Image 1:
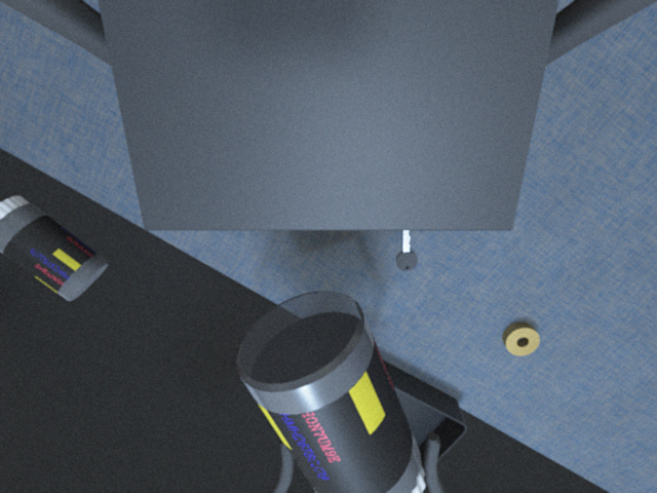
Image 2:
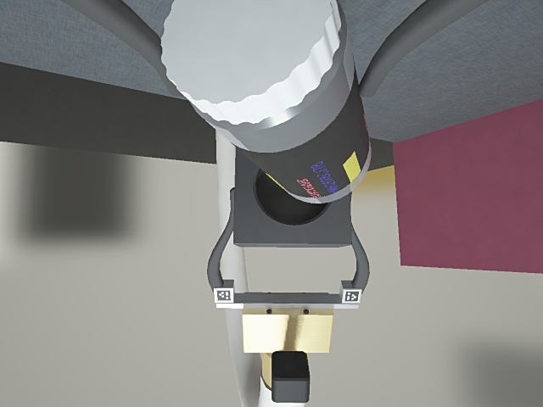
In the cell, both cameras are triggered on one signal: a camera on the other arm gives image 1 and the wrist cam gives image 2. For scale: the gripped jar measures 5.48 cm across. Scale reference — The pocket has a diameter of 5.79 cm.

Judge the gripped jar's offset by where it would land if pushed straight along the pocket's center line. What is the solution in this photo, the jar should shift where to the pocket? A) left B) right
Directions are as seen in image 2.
A
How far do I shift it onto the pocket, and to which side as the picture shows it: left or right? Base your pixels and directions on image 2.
11.1 mm to the left
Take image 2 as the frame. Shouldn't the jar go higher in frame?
No
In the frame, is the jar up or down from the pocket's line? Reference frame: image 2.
It's up from the line in the frame.
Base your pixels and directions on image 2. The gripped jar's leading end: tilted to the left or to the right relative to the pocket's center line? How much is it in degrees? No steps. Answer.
Right, 20°
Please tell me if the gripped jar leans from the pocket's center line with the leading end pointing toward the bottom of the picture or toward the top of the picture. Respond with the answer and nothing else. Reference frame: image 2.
Down
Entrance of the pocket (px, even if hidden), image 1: (324, 179)
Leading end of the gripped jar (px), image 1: (297, 332)
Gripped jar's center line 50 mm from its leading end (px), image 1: (338, 411)
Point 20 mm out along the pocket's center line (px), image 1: (324, 234)
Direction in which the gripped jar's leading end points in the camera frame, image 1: [-0.34, -0.82, -0.46]
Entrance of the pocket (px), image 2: (294, 184)
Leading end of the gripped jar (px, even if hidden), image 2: (321, 157)
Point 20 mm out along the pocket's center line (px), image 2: (296, 177)
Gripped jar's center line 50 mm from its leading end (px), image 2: (296, 115)
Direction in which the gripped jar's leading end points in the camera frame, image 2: [0.34, 0.23, 0.91]
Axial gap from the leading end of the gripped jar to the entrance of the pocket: 62.9 mm
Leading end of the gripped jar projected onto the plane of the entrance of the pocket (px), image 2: (308, 182)
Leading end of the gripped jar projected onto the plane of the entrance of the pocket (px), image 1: (291, 178)
